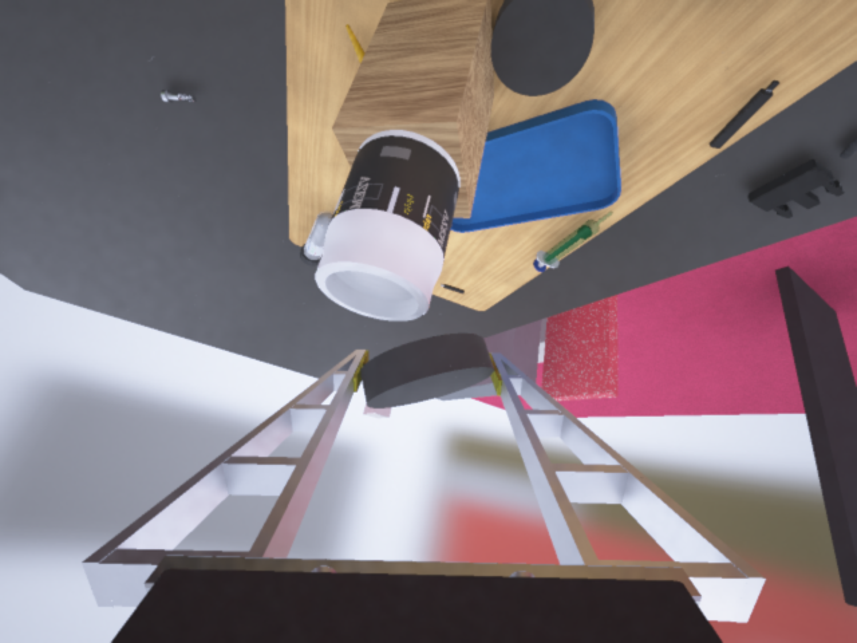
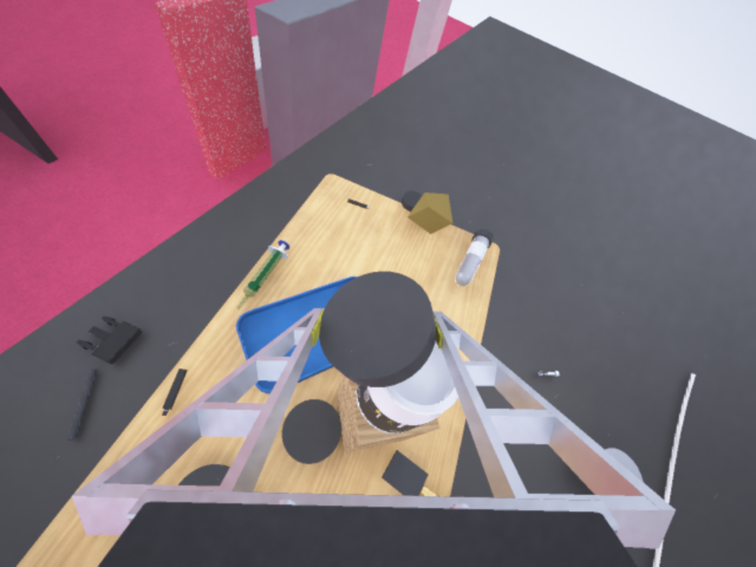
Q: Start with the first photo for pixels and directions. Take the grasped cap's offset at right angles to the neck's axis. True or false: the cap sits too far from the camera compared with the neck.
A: True
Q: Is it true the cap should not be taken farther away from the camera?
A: Yes
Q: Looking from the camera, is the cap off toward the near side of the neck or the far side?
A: Far side
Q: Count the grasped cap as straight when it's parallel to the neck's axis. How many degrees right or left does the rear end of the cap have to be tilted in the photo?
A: 26° left.
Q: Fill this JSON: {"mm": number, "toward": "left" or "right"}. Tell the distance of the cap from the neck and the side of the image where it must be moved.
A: {"mm": 31, "toward": "left"}
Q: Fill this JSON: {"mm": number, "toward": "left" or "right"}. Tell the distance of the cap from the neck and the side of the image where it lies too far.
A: {"mm": 31, "toward": "right"}
